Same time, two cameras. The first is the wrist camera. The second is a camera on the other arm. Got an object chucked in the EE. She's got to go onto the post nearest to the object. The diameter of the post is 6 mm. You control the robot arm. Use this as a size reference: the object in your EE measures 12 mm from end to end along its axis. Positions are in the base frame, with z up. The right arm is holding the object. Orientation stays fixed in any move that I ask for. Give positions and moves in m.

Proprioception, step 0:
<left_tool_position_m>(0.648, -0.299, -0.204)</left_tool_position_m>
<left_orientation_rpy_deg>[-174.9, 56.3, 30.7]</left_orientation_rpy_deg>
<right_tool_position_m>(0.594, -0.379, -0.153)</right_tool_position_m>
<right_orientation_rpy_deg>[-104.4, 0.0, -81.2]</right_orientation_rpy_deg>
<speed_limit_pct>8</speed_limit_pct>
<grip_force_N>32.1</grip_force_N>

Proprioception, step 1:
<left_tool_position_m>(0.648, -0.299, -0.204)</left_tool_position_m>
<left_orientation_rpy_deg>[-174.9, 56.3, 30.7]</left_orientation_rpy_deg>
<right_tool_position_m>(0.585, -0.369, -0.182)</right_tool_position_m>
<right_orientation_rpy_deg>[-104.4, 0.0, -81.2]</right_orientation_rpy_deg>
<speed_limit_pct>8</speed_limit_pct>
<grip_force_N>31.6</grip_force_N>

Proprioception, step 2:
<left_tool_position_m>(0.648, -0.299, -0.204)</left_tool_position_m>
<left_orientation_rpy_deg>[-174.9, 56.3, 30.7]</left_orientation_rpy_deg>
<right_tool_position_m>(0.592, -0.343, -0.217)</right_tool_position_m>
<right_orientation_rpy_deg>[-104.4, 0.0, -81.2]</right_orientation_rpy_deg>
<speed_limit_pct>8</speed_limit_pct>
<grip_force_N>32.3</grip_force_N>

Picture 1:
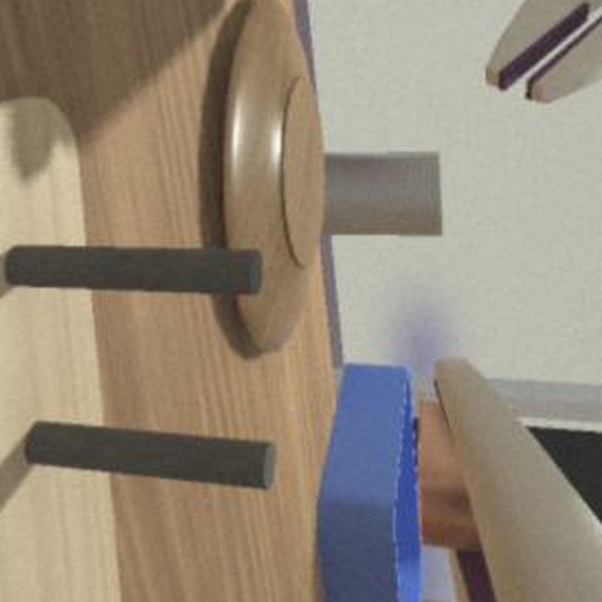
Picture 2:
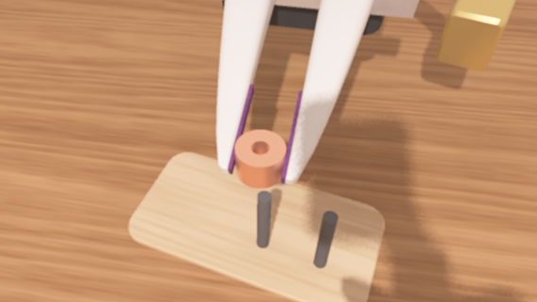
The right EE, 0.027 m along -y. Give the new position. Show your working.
Now at (0.592, -0.343, -0.217)
Move by (0.000, -0.027, 0.000)
x: 0.592 + 0.000 = 0.592
y: -0.343 - 0.027 = -0.370
z: -0.217 + 0.000 = -0.217
So: (0.592, -0.370, -0.217)
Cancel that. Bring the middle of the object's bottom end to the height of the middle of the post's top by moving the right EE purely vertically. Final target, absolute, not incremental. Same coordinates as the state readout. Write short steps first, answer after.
Now at (0.592, -0.343, -0.217)
Move by (0.000, 0.000, -0.020)
x: 0.592 + 0.000 = 0.592
y: -0.343 + 0.000 = -0.343
z: -0.217 - 0.020 = -0.237
So: (0.592, -0.343, -0.237)
